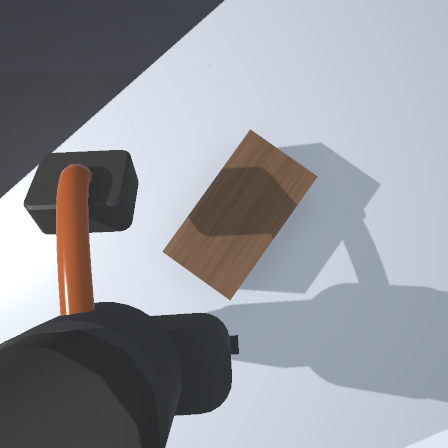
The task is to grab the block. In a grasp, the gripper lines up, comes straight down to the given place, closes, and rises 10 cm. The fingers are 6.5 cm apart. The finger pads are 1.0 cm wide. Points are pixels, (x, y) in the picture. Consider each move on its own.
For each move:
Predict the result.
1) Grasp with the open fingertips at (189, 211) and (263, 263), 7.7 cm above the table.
The fingers miss it, and close on air.
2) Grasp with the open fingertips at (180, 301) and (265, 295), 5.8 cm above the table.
It slips out as the fingers close.
